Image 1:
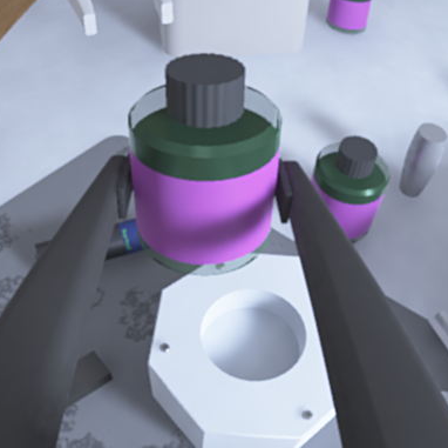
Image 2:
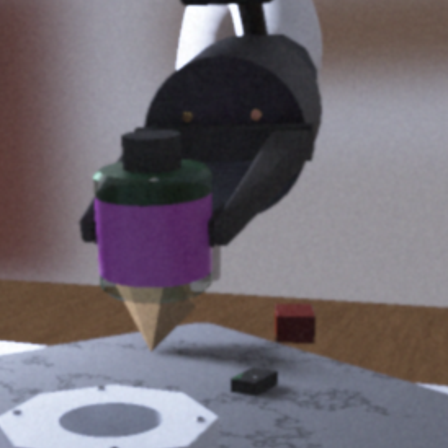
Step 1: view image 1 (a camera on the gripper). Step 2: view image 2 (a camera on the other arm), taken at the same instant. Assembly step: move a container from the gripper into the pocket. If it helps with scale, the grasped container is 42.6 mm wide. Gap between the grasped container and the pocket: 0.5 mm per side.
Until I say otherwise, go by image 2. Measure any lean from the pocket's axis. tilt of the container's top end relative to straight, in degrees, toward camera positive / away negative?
+9°
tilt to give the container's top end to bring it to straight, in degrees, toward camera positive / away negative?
-9°
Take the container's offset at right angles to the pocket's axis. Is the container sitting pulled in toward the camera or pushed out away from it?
Pulled in toward the camera, 14 mm.
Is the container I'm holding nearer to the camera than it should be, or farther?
It's nearer than it should be.
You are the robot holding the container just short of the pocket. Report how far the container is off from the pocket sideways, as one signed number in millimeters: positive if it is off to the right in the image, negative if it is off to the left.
+19 mm
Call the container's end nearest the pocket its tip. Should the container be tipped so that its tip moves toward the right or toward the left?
Its tip should move toward the left.
